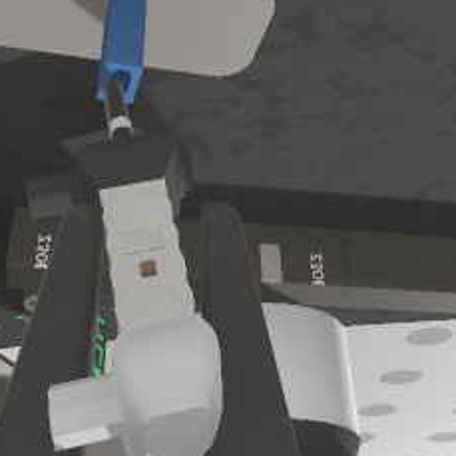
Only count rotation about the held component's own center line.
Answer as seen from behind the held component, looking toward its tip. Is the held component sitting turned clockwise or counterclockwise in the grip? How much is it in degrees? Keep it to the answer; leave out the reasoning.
Counterclockwise, 1.8°
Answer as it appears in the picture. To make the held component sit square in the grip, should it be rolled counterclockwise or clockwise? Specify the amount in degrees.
Clockwise, 1.8°
